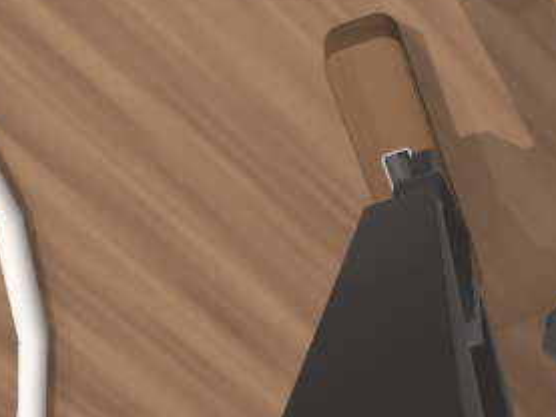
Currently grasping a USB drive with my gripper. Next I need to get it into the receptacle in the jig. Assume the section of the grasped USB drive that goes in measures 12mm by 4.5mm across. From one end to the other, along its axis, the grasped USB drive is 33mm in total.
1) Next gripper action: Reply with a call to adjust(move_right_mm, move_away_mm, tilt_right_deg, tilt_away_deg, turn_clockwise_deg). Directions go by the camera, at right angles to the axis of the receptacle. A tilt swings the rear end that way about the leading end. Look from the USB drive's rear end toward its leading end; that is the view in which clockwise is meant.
adjust(-5.5, 0.5, 7, -6, 3)
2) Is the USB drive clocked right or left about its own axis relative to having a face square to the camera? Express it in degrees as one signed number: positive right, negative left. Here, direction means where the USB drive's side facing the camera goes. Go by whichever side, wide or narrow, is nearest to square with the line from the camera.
-19
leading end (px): (430, 174)
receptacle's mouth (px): (404, 179)
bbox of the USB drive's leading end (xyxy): [410, 147, 451, 199]
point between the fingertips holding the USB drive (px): (426, 253)
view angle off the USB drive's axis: 36°
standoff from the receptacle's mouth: 0.9 mm
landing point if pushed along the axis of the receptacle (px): (430, 171)
